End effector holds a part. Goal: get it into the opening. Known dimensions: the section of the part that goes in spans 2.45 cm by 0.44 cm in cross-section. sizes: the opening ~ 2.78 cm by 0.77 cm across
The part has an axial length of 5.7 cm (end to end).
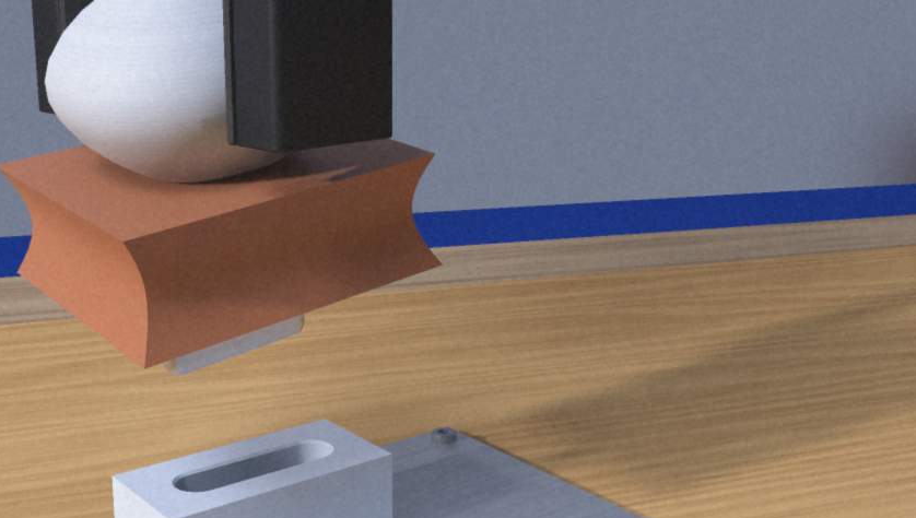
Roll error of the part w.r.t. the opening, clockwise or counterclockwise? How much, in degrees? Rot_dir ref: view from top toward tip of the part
1° clockwise
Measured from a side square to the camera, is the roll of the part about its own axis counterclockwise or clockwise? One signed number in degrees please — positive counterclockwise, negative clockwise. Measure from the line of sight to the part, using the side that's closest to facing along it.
26
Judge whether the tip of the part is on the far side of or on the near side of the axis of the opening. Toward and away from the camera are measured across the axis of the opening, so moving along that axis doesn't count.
near side
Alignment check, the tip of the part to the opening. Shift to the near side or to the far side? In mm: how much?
1.2 mm to the far side
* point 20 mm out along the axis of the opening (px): [252, 347]
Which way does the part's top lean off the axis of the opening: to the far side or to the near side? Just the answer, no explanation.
near side
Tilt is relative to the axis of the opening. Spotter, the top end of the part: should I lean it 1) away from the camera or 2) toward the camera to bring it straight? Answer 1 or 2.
1
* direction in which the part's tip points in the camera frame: [0.05, 0.93, 0.37]
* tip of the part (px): [237, 348]
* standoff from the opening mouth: 20.3 mm
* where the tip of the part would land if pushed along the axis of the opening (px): [241, 468]
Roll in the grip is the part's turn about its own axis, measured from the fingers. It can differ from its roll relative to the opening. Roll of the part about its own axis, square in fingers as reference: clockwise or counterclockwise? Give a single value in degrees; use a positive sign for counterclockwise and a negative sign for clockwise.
-10
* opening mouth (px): [255, 464]
